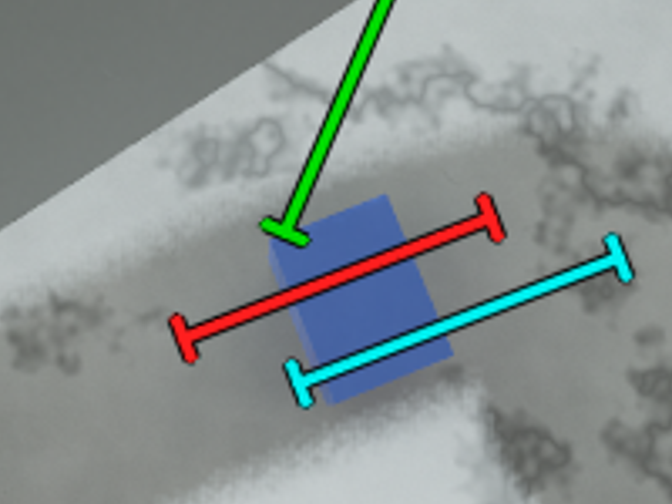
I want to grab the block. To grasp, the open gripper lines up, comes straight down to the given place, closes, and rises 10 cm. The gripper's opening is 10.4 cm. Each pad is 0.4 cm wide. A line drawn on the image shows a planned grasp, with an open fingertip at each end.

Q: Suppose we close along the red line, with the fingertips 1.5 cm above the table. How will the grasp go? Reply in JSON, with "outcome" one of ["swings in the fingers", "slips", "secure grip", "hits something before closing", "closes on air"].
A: {"outcome": "secure grip"}
